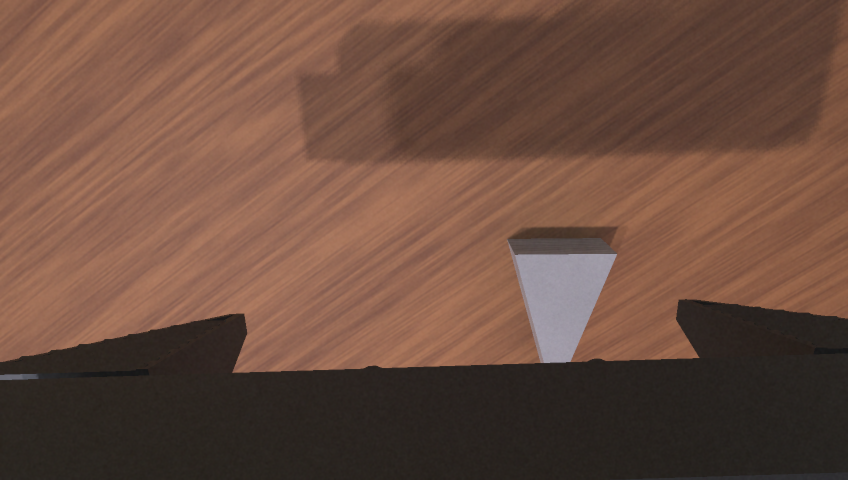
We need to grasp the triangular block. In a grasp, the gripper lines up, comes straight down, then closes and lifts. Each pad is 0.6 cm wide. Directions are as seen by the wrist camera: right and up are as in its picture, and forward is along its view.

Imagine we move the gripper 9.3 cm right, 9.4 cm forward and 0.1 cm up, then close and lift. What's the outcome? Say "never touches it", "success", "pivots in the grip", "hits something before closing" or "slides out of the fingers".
hits something before closing

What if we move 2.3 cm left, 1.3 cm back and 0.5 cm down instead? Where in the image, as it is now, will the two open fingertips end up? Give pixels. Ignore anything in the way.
(122, 356) and (602, 341)

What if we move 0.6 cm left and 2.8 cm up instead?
(220, 210) and (651, 196)

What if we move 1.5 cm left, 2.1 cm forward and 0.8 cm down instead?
(217, 338) and (589, 326)

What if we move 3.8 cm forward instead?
(286, 304) and (619, 293)

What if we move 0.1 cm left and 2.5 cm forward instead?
(271, 309) and (633, 298)

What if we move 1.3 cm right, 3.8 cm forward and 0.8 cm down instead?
(326, 328) and (660, 317)

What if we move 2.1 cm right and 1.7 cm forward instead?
(340, 313) and (721, 301)
